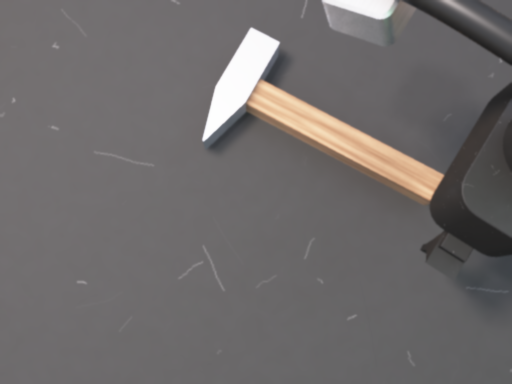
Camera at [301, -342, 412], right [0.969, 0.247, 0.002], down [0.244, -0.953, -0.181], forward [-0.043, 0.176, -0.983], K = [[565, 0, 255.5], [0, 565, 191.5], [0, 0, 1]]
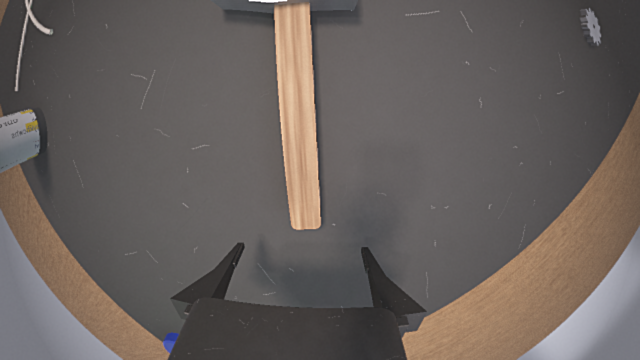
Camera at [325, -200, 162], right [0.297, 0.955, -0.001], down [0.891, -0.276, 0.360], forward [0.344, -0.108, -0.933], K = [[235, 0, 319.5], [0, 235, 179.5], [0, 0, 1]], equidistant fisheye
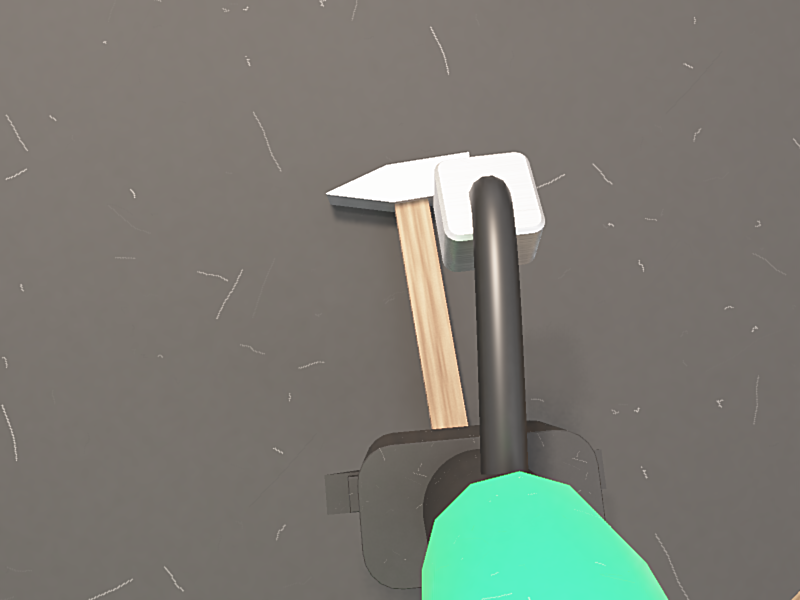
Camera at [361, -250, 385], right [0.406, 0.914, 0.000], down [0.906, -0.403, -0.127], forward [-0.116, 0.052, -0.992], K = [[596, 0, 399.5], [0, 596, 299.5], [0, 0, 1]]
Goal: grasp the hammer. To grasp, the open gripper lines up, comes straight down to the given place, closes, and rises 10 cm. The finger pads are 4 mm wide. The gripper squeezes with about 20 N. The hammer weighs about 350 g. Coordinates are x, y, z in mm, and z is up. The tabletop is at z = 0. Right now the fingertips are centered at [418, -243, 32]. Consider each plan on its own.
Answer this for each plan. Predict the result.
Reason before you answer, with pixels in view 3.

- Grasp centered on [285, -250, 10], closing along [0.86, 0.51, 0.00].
Open fingertips: [300, 229] and [405, 304]
Their height above the table: 10 mm
Way in: a finger hits the hammer at [411, 302].
Answer: A finger hits the hammer on the way in.

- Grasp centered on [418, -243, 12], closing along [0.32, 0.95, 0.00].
Open fingertips: [382, 463] and [517, 450]
Their height above the table: 12 mm
Way in: clear.
Between the pads: nothing. They close 5 mm to the side of it.
Answer: The fingers miss it, and close on air.

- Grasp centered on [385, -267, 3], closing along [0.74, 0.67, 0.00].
Open fingertips: [331, 395] and [452, 450]
Their height above the table: 3 mm
Way in: clear.
The fingers overlap it by 15 mm from their tips.
They meet a corner or a slope.
That's too steep for friction to hold.
Answer: It slips out as the fingers close.

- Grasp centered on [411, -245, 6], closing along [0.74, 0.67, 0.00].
Open fingertips: [379, 419] and [501, 475]
Their height above the table: 6 mm
Way in: clear.
The fingers overlap it by 12 mm from their tips.
They meet a corner or a slope.
That's too steep for friction to hold.
Answer: It slips out as the fingers close.

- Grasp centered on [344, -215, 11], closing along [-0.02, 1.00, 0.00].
Open fingertips: [380, 356] and [499, 301]
Their height above the table: 11 mm
Way in: clear.
The fingers overlap it by 7 mm from their tips.
Width at the pads: 22 mm
Once gripped, the pads press on it about 10° from head-on.
Weight: about 350 g
Center of mass: [414, 198], 87 mm horizontally from the middle of where it's gripped
That's more twist than the pads can resist.
Answer: It swings in the fingers, since they grip too far from its center of mass.

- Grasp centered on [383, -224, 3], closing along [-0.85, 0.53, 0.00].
Open fingertips: [443, 457] and [460, 325]
Their height above the table: 3 mm
Way in: clear.
The fingers overlap it by 14 mm from their tips.
They meet a corner or a slope.
That's too steep for friction to hold.
Answer: It slips out as the fingers close.
